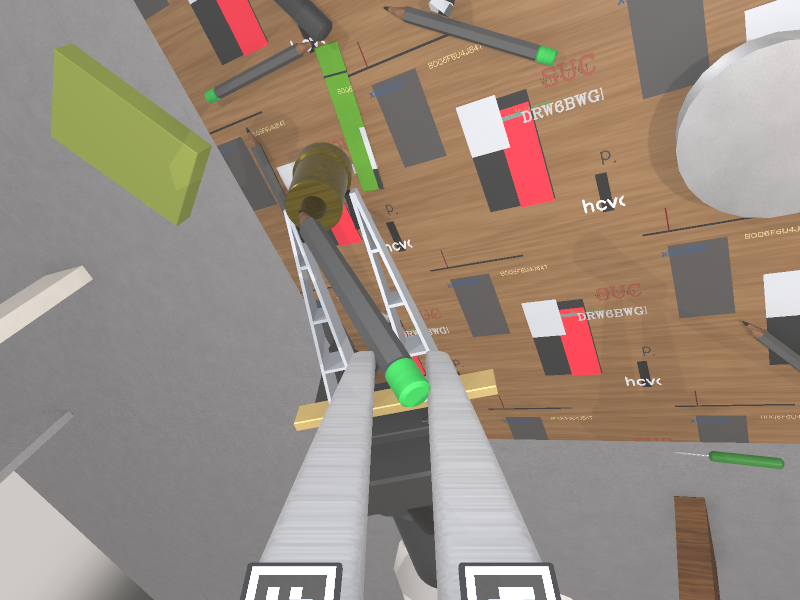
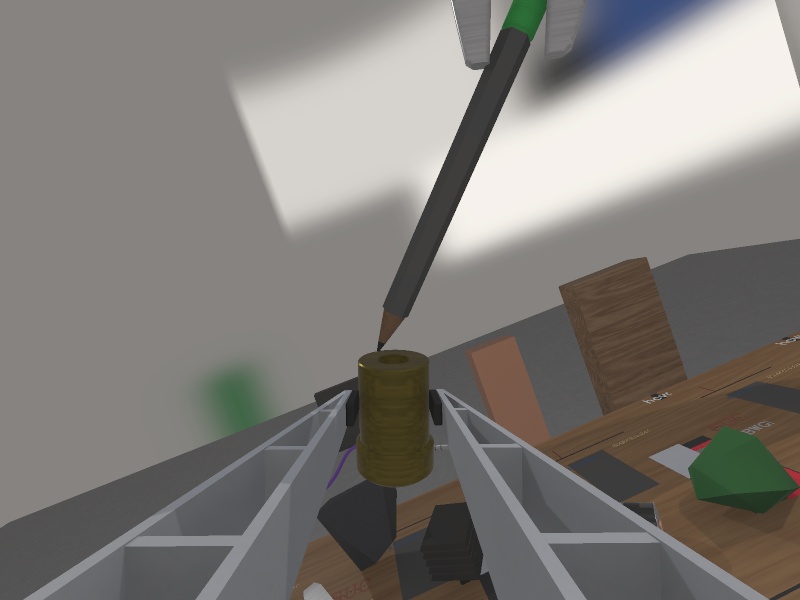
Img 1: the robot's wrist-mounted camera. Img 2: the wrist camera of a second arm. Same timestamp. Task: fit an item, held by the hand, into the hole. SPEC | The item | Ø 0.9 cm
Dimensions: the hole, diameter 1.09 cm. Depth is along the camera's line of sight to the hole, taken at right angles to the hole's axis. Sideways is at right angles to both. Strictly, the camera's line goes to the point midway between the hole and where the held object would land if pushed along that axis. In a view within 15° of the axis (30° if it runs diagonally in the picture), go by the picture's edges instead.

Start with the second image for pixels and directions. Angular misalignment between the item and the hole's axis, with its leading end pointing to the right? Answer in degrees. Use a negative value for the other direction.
-23
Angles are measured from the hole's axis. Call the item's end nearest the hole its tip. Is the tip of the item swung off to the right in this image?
No.
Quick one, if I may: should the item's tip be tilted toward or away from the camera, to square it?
Toward
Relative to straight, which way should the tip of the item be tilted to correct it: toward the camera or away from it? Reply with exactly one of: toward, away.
toward
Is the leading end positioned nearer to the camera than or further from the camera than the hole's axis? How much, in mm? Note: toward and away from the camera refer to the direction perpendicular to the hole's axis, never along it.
further, 1 mm
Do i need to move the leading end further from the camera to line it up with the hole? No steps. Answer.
no
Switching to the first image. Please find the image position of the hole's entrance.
x=313, y=207
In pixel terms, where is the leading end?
x=299, y=211
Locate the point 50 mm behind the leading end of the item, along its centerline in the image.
x=340, y=275
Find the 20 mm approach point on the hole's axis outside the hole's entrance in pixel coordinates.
x=306, y=233
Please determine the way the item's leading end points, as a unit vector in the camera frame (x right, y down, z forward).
[-0.41, -0.55, 0.72]
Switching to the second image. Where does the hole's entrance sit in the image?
x=393, y=359
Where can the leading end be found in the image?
x=378, y=350
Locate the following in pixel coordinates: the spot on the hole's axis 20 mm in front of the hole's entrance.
x=392, y=299
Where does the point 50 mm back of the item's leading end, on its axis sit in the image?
x=440, y=208
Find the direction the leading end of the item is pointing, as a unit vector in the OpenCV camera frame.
[-0.39, 0.89, 0.24]
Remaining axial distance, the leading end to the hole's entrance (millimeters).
3 mm
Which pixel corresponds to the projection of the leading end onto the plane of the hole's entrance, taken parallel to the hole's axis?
x=378, y=358
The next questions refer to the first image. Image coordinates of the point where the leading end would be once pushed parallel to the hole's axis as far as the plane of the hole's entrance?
x=300, y=208
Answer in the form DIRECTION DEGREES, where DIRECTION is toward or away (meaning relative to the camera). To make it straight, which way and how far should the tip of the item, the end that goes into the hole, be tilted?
toward 10
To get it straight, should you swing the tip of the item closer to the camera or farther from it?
closer
